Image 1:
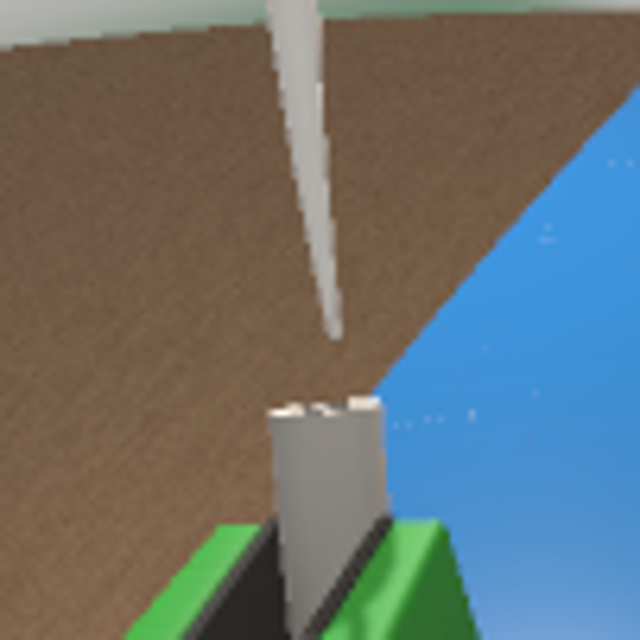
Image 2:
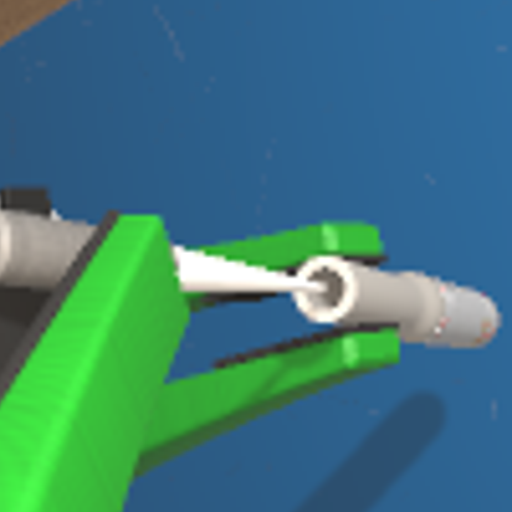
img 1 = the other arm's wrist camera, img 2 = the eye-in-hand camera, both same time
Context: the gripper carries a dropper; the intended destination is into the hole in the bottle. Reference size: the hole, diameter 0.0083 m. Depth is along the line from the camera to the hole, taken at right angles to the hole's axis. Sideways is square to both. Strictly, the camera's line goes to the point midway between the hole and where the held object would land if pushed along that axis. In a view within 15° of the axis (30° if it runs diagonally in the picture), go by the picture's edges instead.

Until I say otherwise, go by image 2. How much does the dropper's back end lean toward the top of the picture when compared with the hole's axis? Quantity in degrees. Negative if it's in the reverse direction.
-3
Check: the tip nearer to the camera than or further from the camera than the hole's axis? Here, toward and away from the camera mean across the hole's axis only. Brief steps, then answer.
Image 2: tip at (322, 288), hole at (324, 288)
Image 1: tip at (335, 337), hole at (325, 407)
Let g be the gap along the axis, d the offset away from image 2's camera, and s the offset downward in image 2
s ≈ 0.0 mm
In image 2 it looks 0.5 mm out along the axis: 0.33 g + 0.95 d = 0.5
In image 1 it looks 7.5 mm out along the axis: 1.0 g - 0.05 d - 0.06 s = 7.5
Solving: g = 7.4 mm, d = -2.0 mm
=> nearer
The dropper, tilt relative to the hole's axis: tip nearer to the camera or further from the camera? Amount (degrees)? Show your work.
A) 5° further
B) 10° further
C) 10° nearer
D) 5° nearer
If it were straight, the dropper would be seen about 19° from end-on
It's seen about 29° from end-on
Its back end leans 29 - 19 = 10° further from the camera, so its tip points nearer to the camera
=> C
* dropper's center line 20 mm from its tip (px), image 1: (309, 155)
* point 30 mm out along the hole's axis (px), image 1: (315, 129)
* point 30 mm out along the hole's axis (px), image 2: (269, 276)
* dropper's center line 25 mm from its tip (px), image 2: (251, 279)
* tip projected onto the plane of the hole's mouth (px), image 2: (334, 290)
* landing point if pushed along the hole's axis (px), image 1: (339, 405)
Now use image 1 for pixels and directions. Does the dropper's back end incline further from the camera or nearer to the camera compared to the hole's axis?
nearer
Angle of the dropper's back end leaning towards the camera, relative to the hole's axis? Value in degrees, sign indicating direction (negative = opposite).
8
